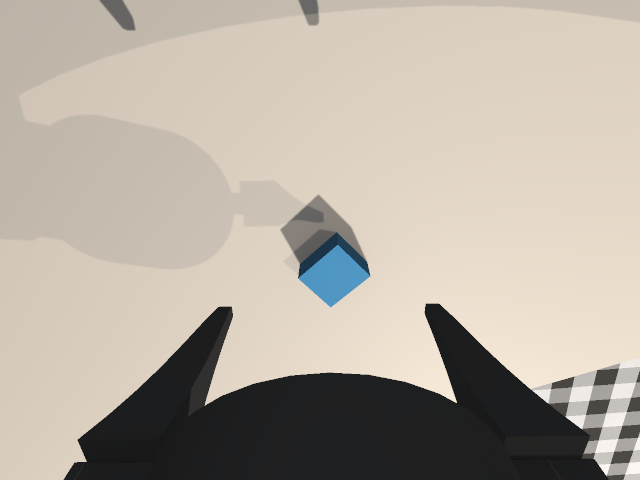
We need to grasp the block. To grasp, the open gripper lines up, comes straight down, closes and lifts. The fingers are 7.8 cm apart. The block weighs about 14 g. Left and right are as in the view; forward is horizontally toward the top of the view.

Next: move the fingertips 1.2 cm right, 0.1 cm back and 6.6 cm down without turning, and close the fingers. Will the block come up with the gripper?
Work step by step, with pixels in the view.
Open fingertips: (279, 244) and (417, 242)
Their height above the table: 1.2 cm
Way in: clear.
The fingers overlap it by 0.6 cm from their tips.
They meet a corner or a slope.
That's too steep for friction to hold.
Answer: No.

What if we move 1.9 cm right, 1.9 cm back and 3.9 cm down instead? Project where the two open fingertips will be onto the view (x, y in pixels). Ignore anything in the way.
(288, 297) and (438, 295)

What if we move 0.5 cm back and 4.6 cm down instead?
(253, 268) and (402, 265)

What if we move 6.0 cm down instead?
(256, 247) and (397, 244)

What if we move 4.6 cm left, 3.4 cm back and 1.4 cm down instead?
(150, 351) and (312, 349)
